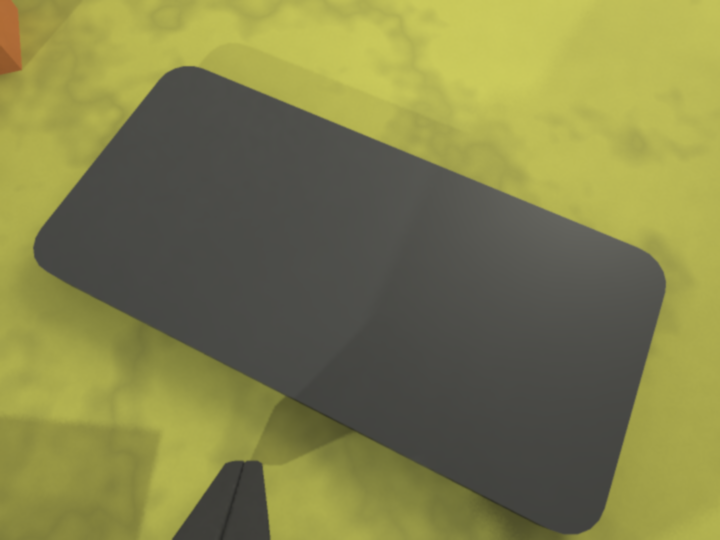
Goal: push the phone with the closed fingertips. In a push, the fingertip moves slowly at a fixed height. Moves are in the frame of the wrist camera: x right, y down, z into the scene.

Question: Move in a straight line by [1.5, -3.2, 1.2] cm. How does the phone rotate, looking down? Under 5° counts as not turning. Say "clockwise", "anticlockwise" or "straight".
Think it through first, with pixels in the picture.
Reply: The push goes from [246, 471] to [318, 318].
In the picture, it goes mostly up.
The center of mass is at [347, 266].
The push's line passes through the center of mass.
Pushing up, through the center of mass, slides it with almost no turn.
Answer: straight

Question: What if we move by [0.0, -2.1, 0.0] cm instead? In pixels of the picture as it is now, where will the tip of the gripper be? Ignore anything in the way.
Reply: [246, 376]

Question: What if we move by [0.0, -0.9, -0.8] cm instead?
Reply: [237, 442]

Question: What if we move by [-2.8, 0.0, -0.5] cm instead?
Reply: [105, 481]
